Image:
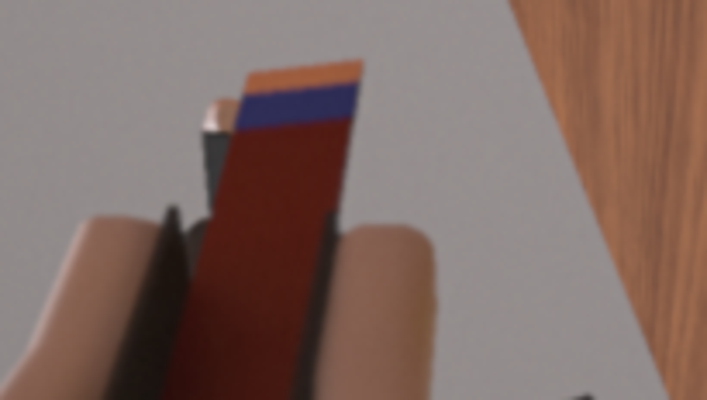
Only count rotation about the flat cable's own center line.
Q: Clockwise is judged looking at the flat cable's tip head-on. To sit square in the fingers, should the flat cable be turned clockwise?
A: no
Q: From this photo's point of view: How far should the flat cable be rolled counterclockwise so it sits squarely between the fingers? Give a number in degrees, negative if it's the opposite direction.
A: -8
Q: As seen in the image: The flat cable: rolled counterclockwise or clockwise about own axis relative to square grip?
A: counterclockwise
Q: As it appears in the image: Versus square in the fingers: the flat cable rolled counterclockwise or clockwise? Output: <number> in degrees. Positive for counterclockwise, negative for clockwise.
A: 8
